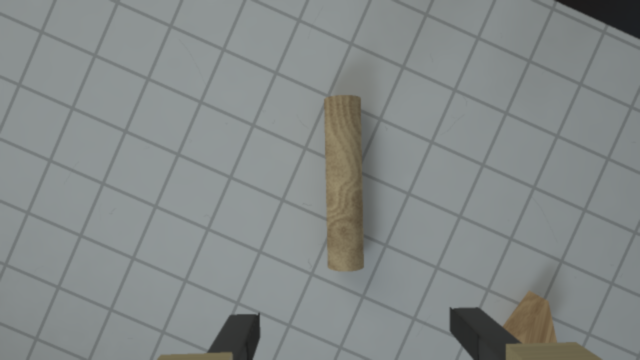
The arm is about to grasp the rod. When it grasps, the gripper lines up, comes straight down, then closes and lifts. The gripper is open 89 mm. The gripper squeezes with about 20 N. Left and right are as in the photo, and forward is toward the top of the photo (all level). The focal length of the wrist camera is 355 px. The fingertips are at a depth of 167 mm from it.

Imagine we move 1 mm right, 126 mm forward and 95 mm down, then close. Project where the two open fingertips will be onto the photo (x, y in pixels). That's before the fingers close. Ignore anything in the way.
(281, 97) and (402, 94)

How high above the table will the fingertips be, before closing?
12 mm

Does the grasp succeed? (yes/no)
yes

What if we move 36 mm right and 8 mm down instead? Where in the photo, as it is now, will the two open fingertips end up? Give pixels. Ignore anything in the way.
(336, 317) and (516, 312)

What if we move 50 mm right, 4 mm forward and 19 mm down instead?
(360, 300) and (529, 295)

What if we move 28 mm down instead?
(268, 302) and (430, 297)
